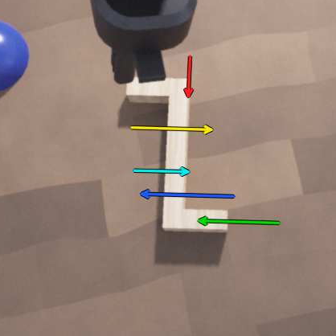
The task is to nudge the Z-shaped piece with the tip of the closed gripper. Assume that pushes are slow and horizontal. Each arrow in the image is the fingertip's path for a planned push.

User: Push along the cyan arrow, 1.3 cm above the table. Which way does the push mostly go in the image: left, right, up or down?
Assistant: right

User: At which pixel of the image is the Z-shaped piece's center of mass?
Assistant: [177, 154]

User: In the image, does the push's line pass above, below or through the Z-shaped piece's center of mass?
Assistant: Below it

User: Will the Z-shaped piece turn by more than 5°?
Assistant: Yes
